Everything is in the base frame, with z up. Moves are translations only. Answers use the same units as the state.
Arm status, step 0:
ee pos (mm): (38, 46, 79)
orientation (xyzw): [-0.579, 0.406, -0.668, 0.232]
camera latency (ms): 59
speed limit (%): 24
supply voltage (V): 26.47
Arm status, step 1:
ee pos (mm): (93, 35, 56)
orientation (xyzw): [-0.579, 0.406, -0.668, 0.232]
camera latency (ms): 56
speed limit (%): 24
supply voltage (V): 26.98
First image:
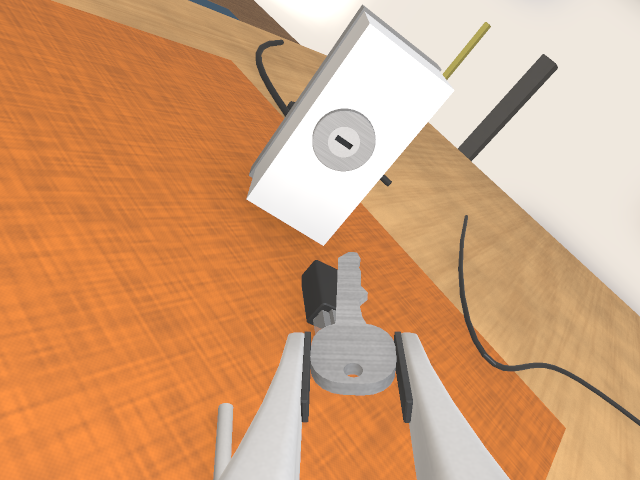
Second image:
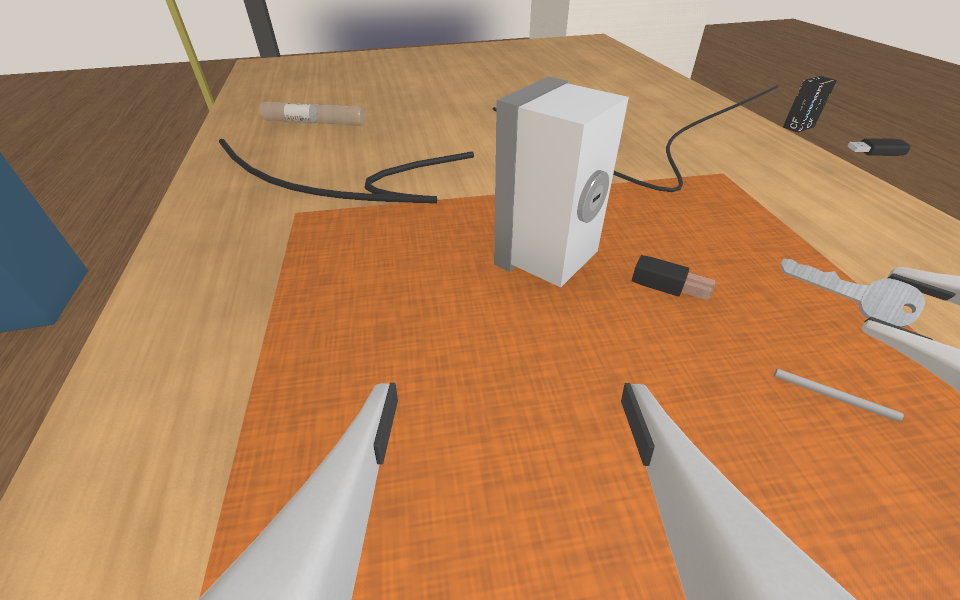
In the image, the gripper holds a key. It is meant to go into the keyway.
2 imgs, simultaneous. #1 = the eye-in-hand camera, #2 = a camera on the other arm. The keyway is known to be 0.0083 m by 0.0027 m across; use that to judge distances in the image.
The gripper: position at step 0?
(38, 46, 79)
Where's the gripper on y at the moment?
35 mm
